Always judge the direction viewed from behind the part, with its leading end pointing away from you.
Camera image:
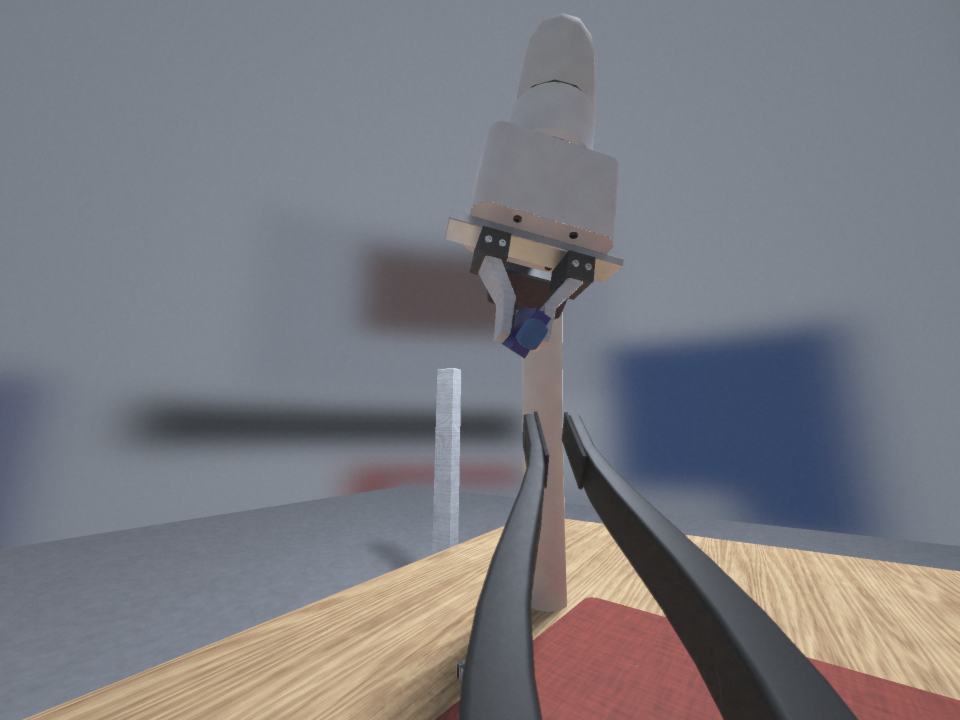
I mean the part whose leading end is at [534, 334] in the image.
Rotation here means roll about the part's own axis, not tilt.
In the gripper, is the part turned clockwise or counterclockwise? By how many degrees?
Counterclockwise, 19.7 deg
